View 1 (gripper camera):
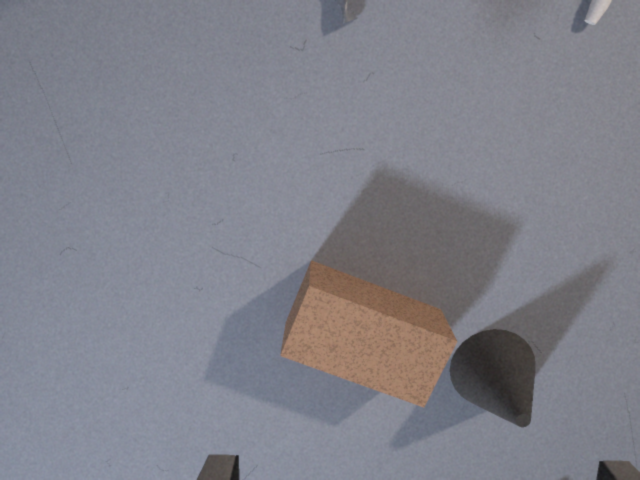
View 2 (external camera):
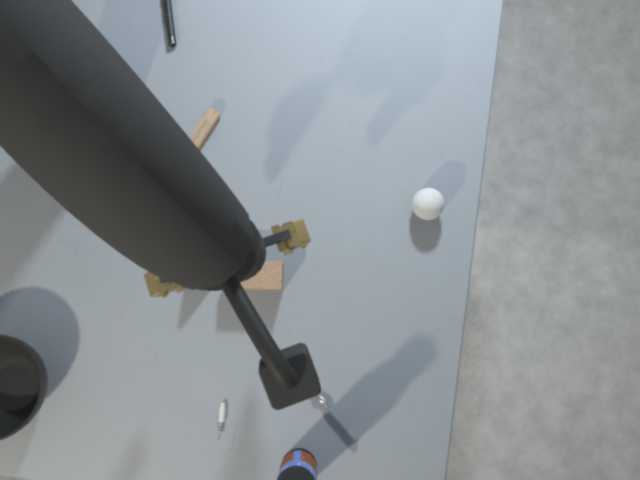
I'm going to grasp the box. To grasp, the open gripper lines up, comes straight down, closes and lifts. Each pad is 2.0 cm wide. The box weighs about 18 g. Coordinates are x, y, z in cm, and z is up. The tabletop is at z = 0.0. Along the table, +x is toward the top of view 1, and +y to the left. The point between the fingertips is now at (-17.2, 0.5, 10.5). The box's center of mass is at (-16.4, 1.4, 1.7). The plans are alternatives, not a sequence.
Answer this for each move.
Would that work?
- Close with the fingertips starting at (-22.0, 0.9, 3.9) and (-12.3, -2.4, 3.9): No.
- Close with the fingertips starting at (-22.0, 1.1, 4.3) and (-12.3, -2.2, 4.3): No.
